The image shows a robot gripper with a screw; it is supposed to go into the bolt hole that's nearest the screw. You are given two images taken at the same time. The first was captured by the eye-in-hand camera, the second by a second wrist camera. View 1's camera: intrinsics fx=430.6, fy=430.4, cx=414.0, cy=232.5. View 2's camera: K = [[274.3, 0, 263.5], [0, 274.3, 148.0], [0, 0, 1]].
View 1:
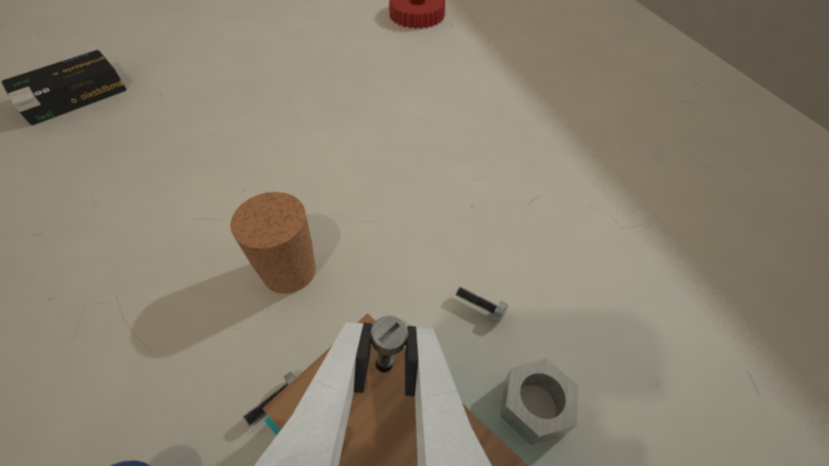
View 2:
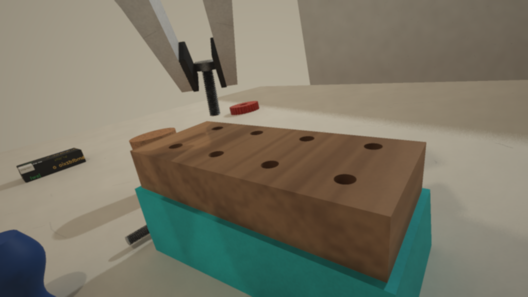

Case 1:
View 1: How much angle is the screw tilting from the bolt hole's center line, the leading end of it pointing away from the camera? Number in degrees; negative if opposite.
+1

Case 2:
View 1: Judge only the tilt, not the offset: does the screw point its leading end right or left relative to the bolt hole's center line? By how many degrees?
1 degree left

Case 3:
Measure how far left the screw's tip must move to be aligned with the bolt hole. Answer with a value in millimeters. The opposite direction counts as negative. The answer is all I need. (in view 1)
0
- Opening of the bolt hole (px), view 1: x=384, y=363
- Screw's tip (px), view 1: x=385, y=359
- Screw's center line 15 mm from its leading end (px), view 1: x=388, y=342
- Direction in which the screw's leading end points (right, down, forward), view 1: [-0.10, 0.54, 0.83]
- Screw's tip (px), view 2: x=215, y=114
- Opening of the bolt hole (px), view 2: x=217, y=128
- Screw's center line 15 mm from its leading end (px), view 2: x=208, y=80
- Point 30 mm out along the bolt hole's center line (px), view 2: x=203, y=59
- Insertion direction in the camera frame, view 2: [0.12, 0.93, 0.36]
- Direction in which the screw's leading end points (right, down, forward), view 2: [0.11, 0.92, 0.37]
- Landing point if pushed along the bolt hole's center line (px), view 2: x=217, y=128
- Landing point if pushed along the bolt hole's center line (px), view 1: x=385, y=366
